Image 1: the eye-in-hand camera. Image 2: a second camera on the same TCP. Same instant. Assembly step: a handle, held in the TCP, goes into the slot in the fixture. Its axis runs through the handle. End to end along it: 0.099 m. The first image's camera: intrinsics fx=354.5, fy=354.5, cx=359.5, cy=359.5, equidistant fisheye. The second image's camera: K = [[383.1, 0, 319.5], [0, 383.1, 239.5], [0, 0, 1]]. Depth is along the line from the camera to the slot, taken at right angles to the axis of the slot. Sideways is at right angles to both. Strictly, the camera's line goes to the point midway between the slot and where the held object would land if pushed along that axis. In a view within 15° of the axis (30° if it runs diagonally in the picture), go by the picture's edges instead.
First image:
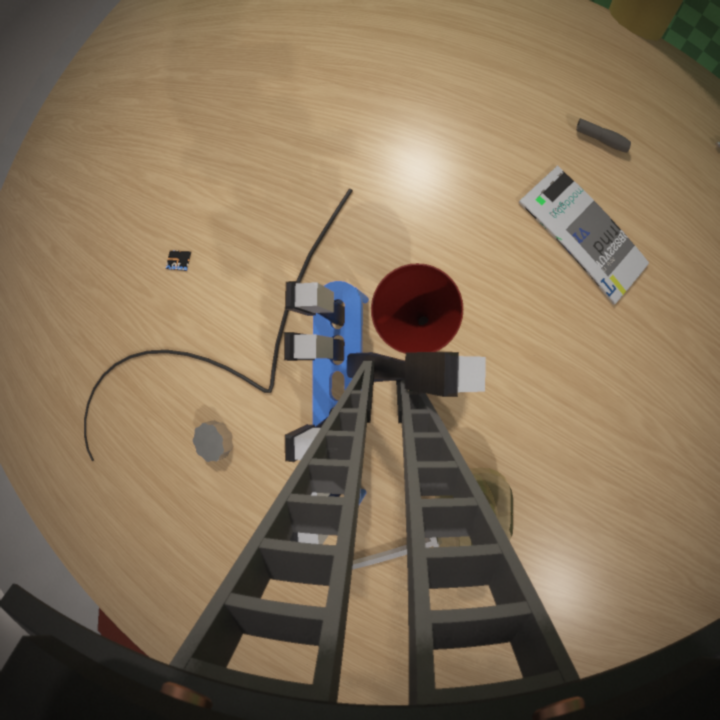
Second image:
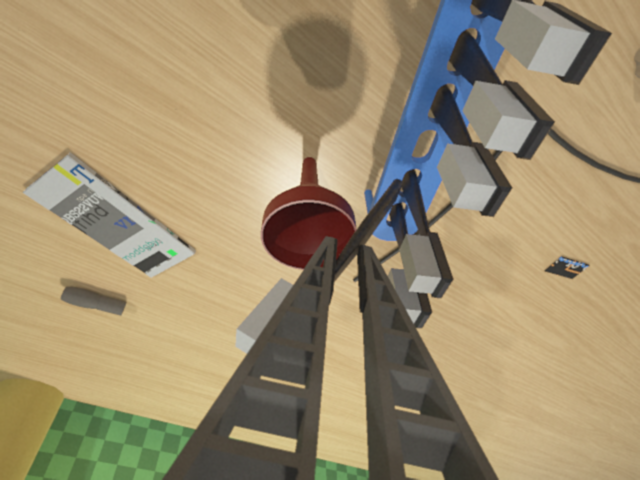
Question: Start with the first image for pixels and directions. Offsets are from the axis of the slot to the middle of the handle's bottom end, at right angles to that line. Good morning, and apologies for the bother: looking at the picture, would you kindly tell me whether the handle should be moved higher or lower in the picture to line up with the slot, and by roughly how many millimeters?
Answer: Lower, by 9.7 mm
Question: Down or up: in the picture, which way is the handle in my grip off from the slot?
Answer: up
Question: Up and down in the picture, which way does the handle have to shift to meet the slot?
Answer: Down
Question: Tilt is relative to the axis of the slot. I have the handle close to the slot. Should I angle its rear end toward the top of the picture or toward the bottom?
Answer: Top
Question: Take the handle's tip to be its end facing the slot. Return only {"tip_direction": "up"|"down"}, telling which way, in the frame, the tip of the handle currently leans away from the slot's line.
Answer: {"tip_direction": "up"}
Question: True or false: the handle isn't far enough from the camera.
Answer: True
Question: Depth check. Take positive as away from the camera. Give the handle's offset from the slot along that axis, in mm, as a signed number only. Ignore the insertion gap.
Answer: -13.3
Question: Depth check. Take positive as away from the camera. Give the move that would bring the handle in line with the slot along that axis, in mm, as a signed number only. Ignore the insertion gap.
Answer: +13.3
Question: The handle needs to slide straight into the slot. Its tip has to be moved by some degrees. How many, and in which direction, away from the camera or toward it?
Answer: 29.3 degrees, toward the camera.
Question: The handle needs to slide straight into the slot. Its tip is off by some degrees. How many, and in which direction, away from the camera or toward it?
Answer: 29.3 degrees, away from the camera.
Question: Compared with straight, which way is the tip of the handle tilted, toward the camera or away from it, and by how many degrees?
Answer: Away from the camera, 29.3°
